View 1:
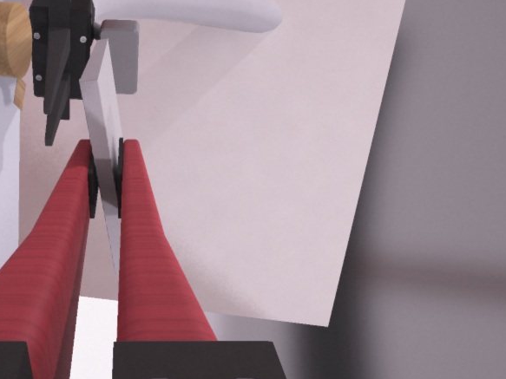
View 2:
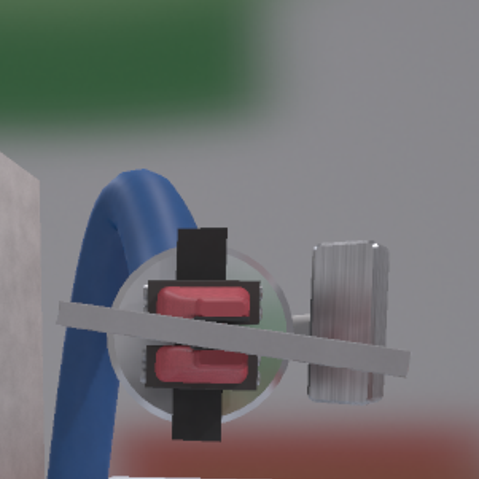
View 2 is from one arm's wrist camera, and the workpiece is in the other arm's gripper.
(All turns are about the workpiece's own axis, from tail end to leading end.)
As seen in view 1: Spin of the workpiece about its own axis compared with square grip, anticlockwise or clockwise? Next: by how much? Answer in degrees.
8° anticlockwise
